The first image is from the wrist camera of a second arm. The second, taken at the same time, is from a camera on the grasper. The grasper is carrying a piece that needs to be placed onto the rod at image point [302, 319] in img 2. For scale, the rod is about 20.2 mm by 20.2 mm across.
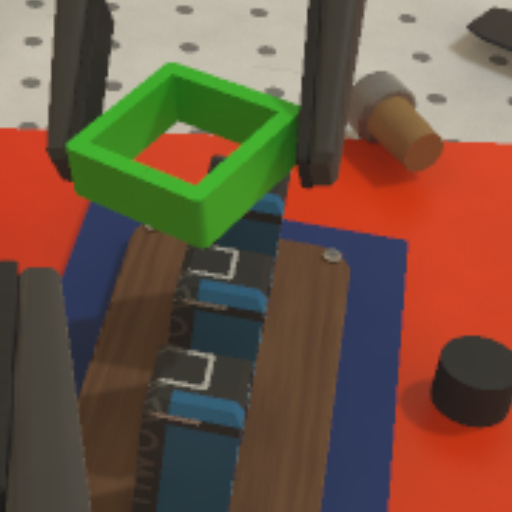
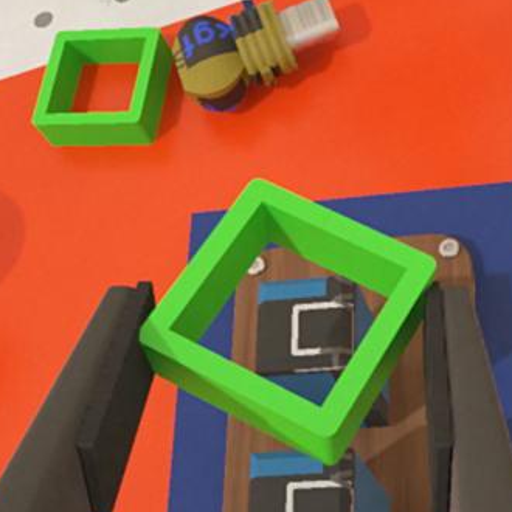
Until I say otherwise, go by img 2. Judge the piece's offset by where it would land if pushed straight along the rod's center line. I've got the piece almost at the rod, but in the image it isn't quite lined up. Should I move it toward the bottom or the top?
top
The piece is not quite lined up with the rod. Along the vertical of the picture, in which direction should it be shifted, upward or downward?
Upward
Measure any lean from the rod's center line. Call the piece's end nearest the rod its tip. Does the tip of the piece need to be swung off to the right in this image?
Yes.
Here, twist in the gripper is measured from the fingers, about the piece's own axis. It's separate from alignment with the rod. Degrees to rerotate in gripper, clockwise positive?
-29°
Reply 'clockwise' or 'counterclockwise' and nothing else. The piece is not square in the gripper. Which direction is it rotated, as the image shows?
clockwise
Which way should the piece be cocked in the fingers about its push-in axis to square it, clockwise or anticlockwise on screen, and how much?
anticlockwise, 29°
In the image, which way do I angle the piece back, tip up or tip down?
Tip up
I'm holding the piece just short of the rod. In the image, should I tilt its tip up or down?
Up
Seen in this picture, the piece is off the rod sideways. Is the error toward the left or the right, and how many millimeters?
Toward the right, 9.1 mm
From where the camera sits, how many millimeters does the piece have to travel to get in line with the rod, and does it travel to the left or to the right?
9.1 mm, to the left
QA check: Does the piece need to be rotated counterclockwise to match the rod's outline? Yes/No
Yes
